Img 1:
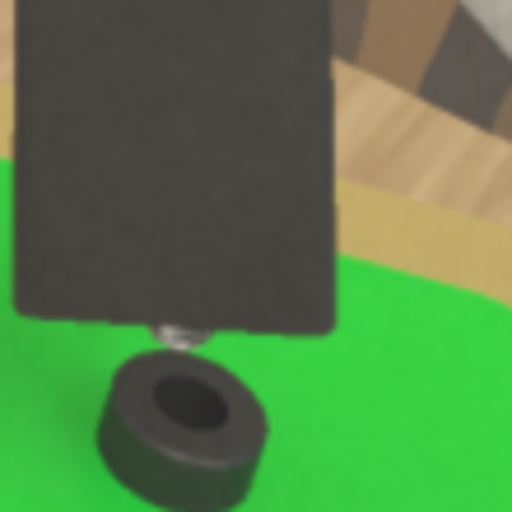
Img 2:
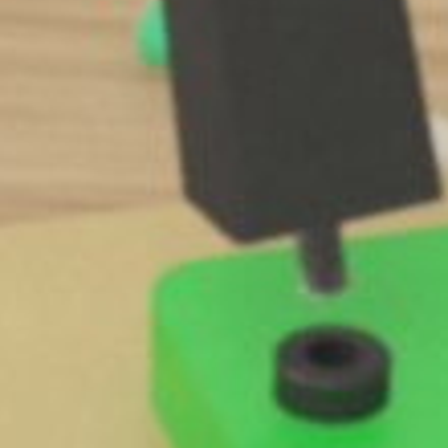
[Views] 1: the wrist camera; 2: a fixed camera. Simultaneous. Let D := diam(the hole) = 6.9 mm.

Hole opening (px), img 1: (191, 402)
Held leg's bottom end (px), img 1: (182, 328)
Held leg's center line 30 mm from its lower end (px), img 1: (179, 38)
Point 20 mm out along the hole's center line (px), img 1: (251, 214)
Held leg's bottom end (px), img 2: (326, 289)
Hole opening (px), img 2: (332, 353)
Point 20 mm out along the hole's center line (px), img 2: (338, 208)
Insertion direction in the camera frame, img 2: [-0.02, 0.83, 0.55]
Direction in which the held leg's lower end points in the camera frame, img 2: [0.15, 0.92, 0.35]
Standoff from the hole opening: 7 mm
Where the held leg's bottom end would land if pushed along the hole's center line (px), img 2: (324, 341)
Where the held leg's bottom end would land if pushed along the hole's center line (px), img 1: (160, 395)

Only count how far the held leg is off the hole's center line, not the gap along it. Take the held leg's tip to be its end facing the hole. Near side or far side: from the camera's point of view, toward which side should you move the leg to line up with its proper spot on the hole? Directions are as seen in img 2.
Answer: Near side

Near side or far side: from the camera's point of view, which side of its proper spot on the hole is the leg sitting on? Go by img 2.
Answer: Far side

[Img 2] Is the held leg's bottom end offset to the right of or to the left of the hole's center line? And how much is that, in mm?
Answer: Left, 1 mm

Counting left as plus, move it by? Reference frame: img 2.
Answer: -1 mm

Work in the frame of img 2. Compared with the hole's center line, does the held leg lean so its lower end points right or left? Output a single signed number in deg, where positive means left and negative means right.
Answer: -10.4

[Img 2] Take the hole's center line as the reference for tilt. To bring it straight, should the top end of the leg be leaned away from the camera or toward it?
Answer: Lean it 12.4 degrees toward the camera.
